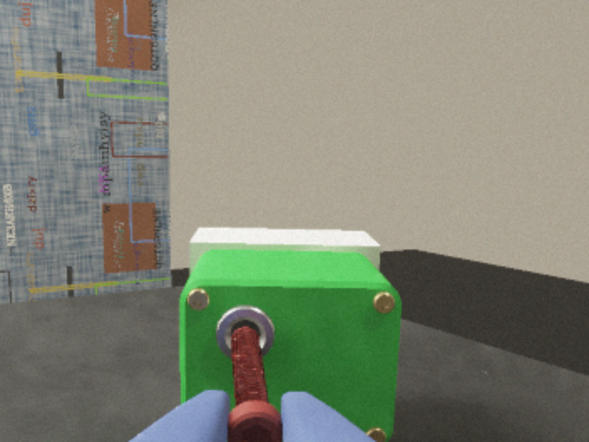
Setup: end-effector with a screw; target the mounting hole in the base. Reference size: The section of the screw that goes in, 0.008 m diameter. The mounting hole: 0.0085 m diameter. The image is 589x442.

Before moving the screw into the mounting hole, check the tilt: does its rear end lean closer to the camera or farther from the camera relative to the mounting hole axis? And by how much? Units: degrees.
11 deg farther
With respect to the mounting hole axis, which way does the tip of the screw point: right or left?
Left
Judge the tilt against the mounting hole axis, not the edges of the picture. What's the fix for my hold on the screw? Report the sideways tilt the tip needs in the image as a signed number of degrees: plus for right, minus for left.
5°
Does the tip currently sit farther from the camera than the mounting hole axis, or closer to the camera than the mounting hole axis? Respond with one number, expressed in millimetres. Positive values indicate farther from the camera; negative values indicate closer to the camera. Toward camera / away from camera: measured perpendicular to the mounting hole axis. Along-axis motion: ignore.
+0.1
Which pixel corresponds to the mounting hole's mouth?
[245, 336]
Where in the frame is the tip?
[245, 339]
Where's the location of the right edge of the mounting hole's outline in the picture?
[260, 337]
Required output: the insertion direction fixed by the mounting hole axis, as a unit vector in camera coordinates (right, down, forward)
[-0.03, -0.26, 0.97]
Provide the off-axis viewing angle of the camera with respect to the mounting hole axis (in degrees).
15
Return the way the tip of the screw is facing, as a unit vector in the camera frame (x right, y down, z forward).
[-0.10, -0.45, 0.89]
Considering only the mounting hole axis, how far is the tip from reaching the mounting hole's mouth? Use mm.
3.6 mm
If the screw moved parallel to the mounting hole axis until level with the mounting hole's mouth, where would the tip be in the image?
[245, 336]
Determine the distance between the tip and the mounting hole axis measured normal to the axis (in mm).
0.1
